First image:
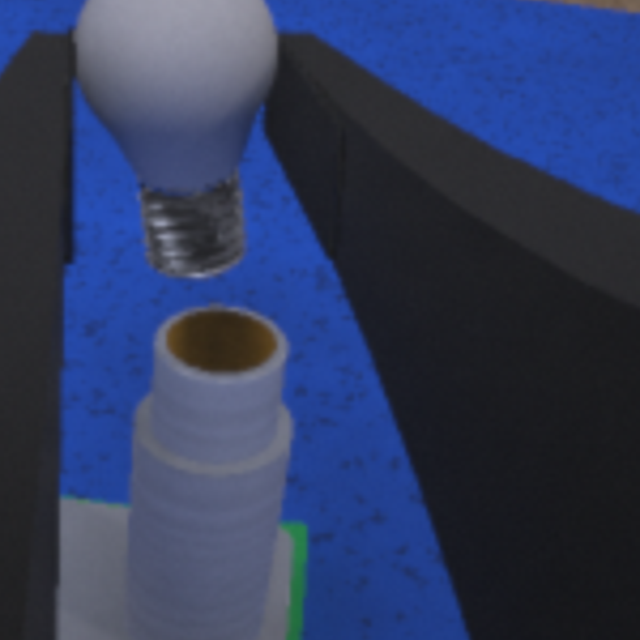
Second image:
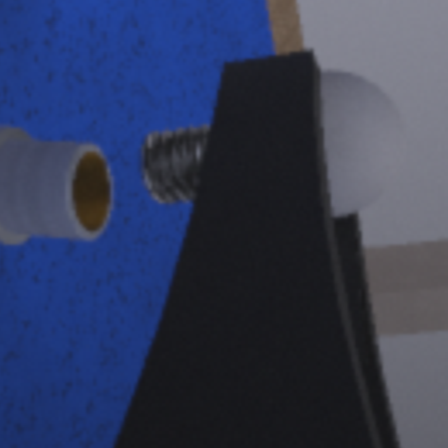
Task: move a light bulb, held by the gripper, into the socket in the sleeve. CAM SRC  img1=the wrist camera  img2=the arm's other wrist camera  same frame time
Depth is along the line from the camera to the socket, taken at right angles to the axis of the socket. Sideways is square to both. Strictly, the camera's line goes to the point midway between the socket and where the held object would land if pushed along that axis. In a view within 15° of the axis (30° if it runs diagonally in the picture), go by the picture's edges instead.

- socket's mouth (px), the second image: (92, 191)
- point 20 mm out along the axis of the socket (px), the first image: (233, 195)
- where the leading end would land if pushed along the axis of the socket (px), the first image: (191, 329)
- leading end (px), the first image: (196, 255)

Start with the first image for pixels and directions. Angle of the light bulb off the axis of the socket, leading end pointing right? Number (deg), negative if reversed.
8

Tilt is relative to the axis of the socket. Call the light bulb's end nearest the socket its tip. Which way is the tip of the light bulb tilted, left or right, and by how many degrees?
Right, 8 degrees
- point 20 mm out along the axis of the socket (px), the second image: (221, 193)
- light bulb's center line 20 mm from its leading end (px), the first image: (180, 100)
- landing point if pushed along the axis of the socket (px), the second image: (89, 166)

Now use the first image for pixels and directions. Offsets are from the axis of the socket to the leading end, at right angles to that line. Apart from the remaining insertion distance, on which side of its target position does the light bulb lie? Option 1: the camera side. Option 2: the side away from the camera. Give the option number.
2
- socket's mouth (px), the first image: (221, 340)
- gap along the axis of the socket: 0.0107 m
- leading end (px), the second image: (157, 168)
